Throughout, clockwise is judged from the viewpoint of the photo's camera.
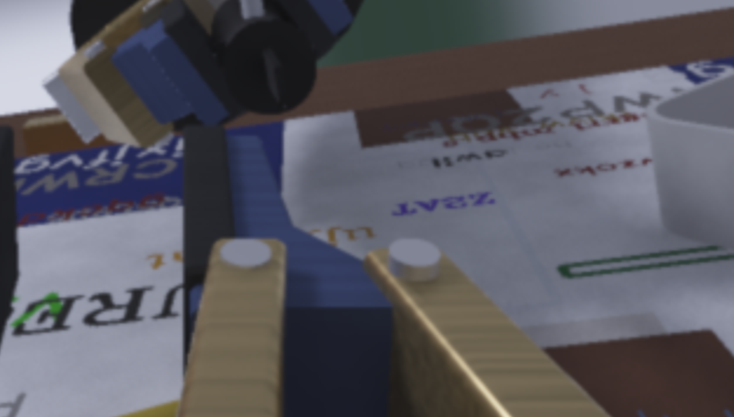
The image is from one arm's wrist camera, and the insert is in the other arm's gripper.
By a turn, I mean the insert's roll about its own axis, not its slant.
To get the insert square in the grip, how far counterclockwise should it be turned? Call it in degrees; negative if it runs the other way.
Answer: 27
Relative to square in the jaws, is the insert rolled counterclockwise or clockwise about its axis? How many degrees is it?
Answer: 27° clockwise
